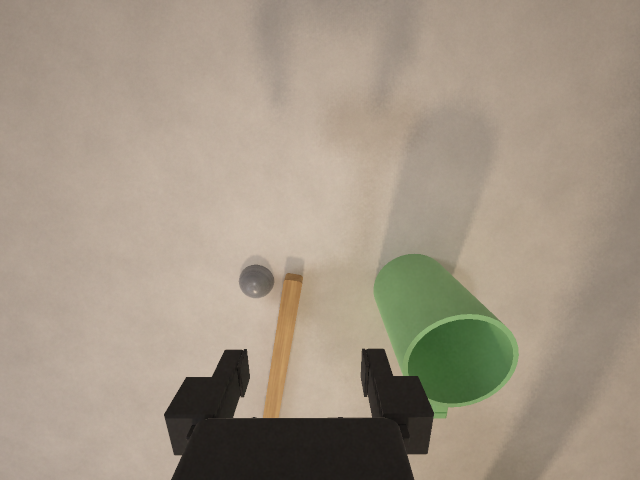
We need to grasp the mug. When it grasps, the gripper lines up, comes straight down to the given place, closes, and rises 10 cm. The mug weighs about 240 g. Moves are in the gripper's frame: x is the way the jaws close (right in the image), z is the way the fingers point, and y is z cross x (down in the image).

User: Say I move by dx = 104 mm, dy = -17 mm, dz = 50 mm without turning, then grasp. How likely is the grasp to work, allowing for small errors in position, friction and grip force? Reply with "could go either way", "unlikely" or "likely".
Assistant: unlikely
